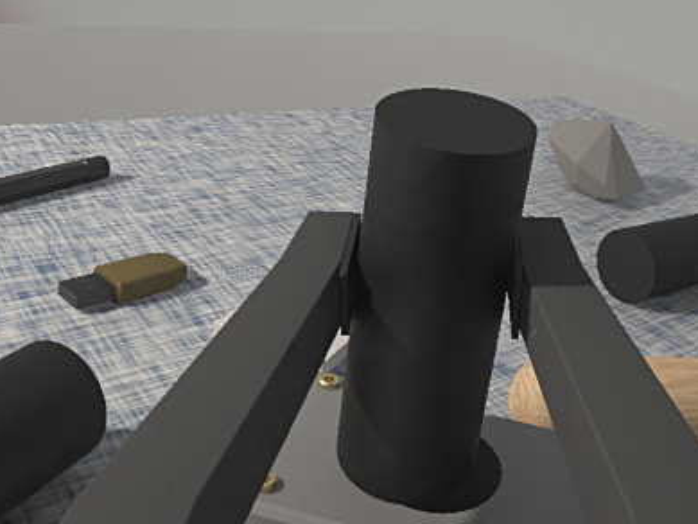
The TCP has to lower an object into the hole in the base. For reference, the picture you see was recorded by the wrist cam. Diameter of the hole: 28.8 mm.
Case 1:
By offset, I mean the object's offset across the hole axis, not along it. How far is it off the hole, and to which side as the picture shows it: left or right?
6 mm to the left

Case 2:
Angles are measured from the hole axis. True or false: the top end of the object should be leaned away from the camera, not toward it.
True

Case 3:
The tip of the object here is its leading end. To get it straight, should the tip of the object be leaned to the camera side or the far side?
Lean it 8° to the camera side.
